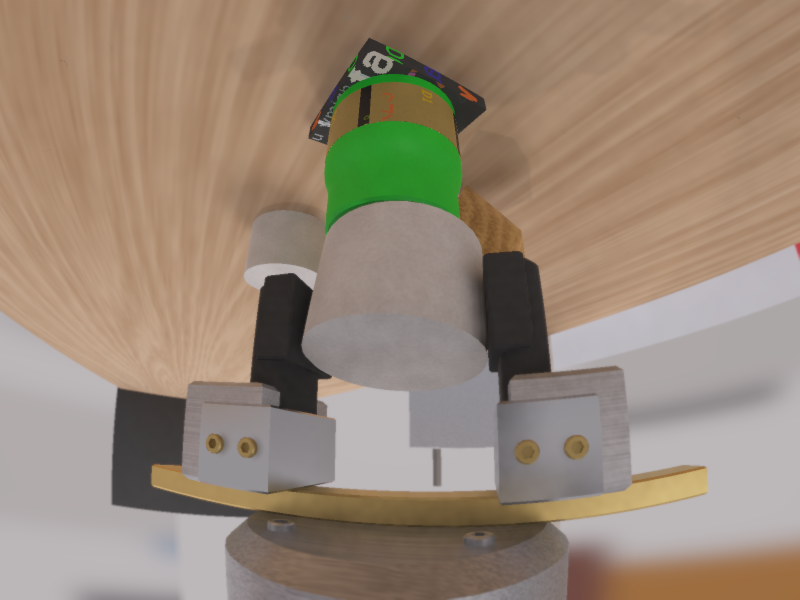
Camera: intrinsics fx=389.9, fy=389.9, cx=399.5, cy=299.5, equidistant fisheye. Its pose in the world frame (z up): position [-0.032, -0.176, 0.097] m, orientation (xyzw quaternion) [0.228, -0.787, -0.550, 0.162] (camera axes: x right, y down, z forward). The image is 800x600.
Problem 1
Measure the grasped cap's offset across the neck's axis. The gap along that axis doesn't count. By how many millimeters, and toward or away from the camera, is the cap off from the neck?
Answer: 1 mm toward the camera.
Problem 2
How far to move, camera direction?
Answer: 1 mm away from the camera.
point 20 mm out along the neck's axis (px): [392, 310]
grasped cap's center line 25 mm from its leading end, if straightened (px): [403, 358]
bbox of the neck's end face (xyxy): [327, 199, 458, 264]
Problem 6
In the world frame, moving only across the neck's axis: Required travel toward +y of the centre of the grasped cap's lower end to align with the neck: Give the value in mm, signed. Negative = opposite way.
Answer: +2
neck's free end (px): [392, 236]
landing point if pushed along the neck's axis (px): [402, 234]
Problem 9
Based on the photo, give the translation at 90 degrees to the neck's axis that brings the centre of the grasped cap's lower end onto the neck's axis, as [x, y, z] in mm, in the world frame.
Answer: [1.5, 2.3, 0.0]
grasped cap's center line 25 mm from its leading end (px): [394, 350]
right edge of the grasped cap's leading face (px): [481, 263]
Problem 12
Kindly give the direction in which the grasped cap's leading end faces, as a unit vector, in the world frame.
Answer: [-0.18, 0.14, -0.97]
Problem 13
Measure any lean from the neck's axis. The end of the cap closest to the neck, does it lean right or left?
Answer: It leans right.
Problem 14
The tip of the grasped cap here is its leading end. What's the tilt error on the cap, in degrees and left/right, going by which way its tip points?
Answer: 4° right
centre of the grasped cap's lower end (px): [402, 258]
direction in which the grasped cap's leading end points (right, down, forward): [0.07, -0.84, 0.53]
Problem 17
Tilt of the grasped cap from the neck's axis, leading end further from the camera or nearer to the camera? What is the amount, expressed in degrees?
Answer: further, 12°
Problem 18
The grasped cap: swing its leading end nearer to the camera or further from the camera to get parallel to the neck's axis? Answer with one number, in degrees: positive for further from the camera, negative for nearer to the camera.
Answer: -12
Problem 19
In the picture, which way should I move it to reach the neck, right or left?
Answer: left
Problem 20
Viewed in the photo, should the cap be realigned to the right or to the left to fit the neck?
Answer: Left
